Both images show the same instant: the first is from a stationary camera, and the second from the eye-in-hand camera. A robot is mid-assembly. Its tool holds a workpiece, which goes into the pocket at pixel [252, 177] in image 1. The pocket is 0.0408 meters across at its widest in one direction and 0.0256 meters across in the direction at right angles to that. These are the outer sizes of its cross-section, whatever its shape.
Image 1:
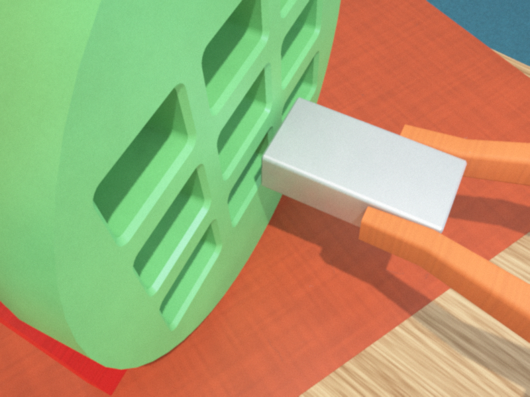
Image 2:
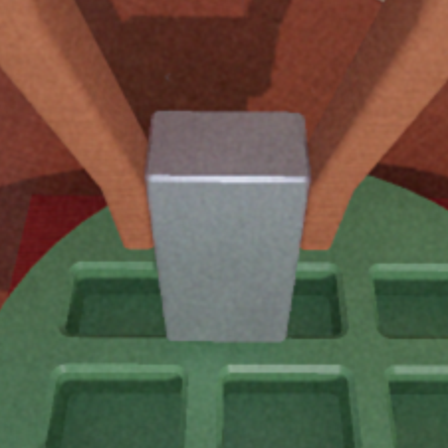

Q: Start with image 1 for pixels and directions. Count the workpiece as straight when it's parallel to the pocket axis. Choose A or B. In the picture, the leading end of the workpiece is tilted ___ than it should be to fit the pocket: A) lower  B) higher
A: B
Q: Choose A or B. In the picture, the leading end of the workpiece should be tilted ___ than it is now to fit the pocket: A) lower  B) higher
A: A
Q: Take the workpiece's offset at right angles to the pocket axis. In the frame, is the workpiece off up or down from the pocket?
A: up
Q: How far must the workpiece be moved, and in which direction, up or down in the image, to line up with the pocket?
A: 19.9 mm down
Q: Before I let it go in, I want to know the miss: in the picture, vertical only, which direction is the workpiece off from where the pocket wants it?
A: Up
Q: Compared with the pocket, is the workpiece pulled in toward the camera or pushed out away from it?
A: Pushed out
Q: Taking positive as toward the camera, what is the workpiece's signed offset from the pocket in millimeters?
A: -4.9 mm
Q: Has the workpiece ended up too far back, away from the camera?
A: Yes
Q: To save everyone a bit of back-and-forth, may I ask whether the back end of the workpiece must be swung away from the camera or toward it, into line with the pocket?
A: Toward
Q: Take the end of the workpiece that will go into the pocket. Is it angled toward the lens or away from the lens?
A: Toward the lens
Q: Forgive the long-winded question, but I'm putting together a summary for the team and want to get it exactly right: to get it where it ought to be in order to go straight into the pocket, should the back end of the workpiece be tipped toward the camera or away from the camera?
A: Toward
